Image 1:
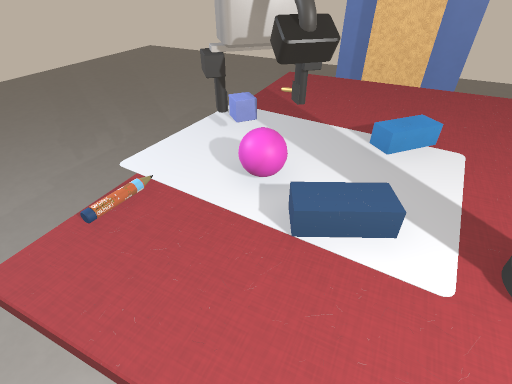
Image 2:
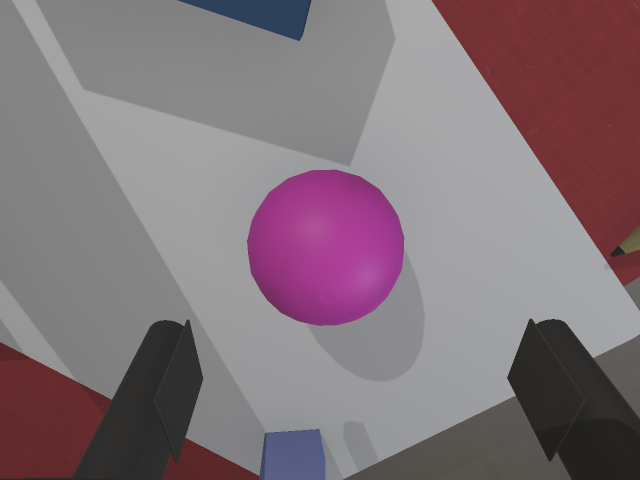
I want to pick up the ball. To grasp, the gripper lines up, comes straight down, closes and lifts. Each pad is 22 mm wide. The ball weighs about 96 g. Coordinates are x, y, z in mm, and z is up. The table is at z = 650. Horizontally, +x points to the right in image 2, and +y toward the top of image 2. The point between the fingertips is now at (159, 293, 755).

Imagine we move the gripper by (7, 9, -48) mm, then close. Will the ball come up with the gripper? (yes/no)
no

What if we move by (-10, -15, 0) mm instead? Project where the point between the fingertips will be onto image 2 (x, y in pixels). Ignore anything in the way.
(317, 387)

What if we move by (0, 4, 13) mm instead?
(363, 379)
